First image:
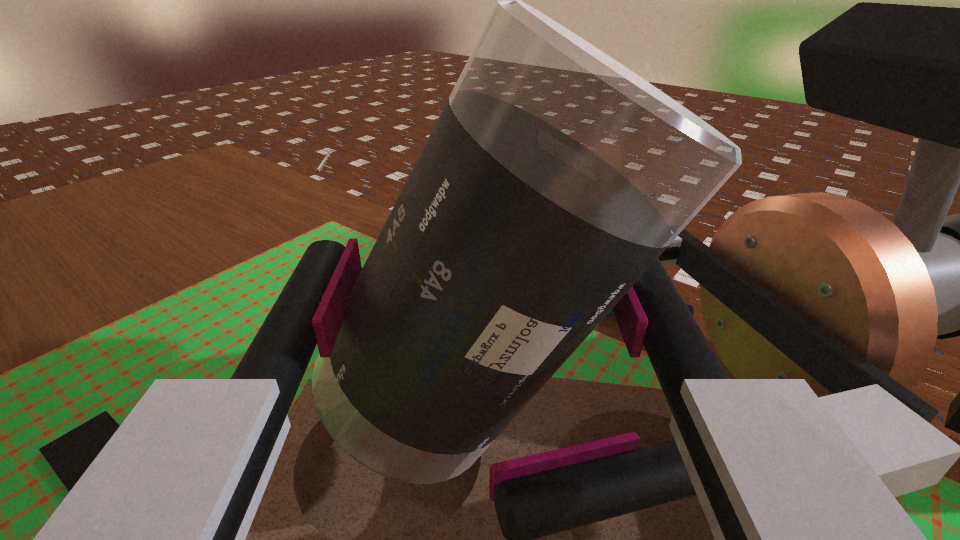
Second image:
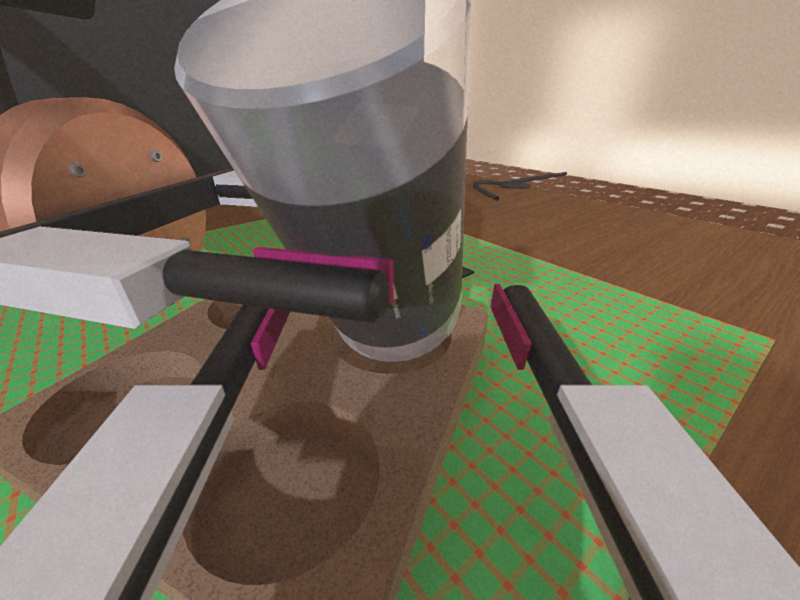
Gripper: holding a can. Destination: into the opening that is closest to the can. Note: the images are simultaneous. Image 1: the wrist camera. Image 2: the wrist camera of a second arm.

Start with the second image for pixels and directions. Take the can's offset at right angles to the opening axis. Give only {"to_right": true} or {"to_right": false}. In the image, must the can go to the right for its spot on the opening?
{"to_right": false}
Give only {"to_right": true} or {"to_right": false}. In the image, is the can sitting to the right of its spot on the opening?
{"to_right": true}
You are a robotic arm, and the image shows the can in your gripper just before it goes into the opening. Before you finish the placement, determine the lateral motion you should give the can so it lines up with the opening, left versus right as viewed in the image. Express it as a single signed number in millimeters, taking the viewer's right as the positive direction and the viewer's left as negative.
-2.9 mm
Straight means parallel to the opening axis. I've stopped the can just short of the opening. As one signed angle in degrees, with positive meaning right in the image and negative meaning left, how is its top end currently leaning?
-8°
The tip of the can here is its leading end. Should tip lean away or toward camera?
toward
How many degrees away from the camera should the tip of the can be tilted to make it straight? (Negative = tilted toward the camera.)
-28°
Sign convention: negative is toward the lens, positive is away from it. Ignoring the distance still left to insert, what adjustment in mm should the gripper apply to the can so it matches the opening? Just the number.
7.3
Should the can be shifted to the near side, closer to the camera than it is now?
No
